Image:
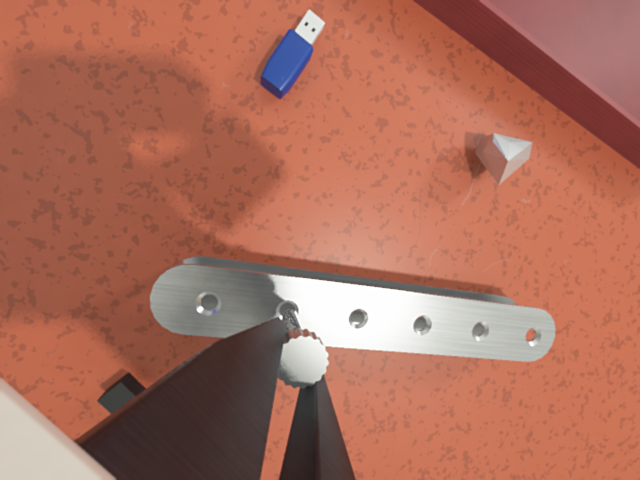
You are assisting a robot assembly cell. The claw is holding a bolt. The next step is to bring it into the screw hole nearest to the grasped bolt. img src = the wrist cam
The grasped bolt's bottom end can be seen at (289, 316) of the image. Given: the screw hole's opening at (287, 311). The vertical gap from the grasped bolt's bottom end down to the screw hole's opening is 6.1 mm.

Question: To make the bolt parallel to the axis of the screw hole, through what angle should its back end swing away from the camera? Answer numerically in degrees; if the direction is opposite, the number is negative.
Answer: 0
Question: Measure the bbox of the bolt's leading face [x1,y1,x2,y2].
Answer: [281, 309, 296, 324]
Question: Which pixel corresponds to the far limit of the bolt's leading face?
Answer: (291, 323)
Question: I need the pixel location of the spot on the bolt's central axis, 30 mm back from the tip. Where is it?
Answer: (299, 353)
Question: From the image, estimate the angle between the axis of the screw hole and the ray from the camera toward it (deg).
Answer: 20°
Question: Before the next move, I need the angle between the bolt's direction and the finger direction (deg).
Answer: 17°
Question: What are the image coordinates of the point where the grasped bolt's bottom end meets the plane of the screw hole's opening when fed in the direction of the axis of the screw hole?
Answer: (287, 311)
